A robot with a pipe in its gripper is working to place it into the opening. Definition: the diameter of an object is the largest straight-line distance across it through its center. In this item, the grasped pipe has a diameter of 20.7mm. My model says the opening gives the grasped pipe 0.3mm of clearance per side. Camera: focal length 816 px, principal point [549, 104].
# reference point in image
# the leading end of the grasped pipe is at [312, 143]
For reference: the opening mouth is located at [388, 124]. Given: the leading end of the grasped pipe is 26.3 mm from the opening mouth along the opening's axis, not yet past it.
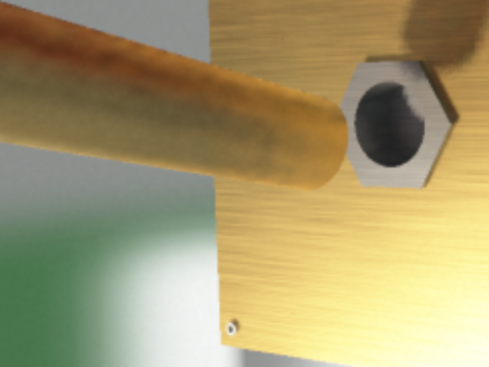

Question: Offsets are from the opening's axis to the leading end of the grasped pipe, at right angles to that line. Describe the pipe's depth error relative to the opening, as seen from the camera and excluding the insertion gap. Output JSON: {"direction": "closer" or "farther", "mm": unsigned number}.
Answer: {"direction": "farther", "mm": 1.5}

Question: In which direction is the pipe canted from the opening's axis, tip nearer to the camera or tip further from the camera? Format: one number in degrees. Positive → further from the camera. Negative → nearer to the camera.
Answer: -3

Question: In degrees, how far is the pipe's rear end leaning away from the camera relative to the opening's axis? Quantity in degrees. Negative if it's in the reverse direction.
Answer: 3

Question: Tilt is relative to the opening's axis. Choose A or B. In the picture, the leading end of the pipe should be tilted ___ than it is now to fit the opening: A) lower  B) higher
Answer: B

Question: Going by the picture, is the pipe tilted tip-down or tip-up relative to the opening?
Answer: tip-down

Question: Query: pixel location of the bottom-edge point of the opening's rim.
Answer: [393, 167]

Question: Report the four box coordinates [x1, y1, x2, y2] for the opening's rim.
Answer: [354, 81, 424, 167]

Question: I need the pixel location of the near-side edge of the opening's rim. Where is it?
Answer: [424, 120]

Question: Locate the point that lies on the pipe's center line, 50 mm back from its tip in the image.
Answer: [95, 94]

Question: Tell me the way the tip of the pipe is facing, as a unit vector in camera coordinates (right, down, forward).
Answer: [0.48, 0.21, 0.85]

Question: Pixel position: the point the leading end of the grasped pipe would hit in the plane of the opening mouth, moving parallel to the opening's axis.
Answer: [385, 135]
